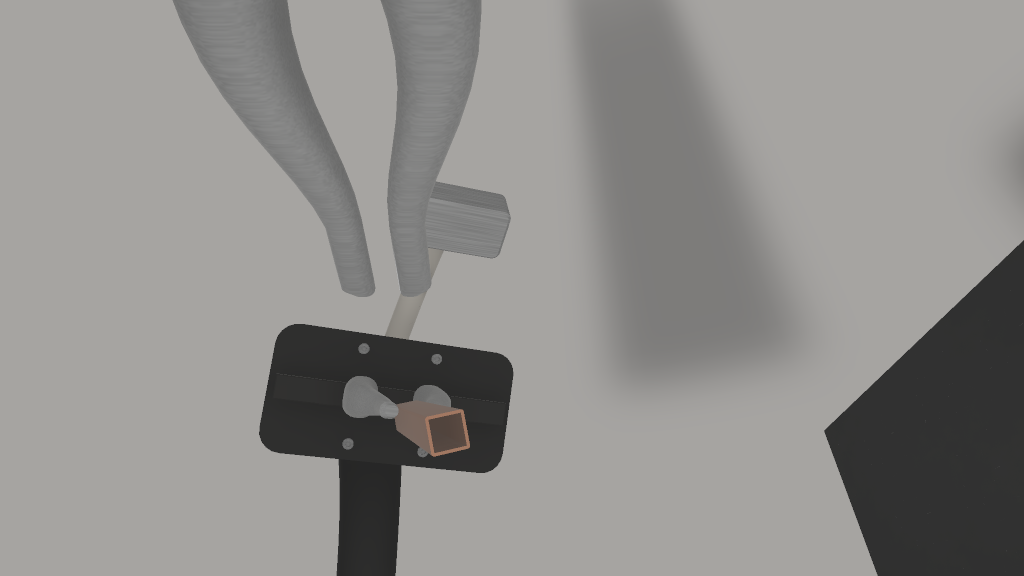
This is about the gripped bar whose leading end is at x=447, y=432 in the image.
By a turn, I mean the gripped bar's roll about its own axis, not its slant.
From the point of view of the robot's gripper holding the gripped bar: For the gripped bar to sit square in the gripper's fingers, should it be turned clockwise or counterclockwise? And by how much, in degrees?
counterclockwise, 19°
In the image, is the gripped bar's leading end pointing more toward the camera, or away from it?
toward
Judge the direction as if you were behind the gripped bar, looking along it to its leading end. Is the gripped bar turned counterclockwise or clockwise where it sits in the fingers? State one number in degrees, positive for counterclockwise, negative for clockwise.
-19
